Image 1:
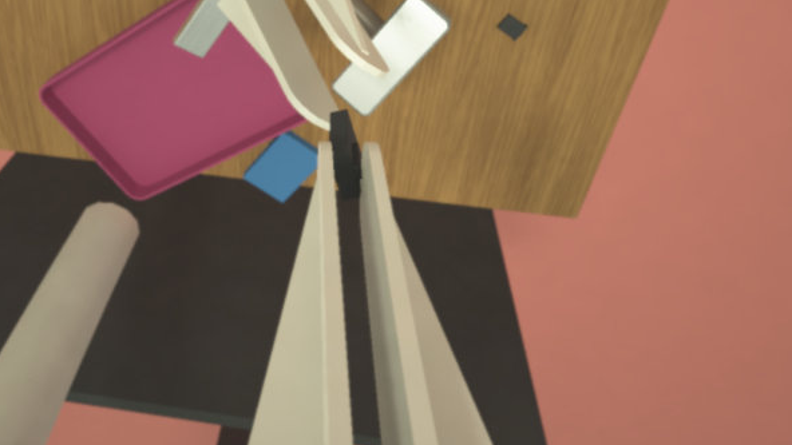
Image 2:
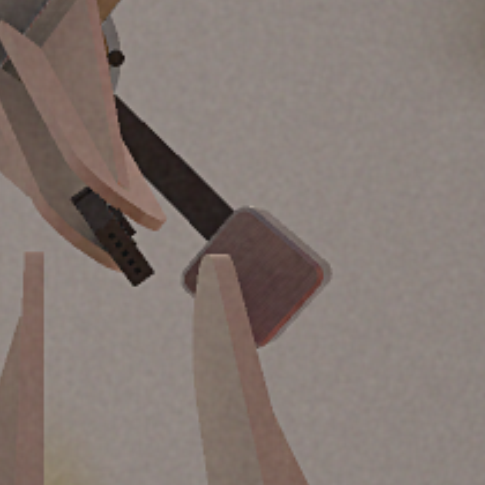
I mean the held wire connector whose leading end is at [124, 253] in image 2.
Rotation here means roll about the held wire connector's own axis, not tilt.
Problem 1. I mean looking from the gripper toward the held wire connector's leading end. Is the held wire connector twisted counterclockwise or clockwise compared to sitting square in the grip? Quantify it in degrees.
counterclockwise, 18°

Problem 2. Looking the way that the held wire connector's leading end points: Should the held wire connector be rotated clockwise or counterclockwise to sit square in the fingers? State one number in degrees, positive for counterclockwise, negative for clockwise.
-18
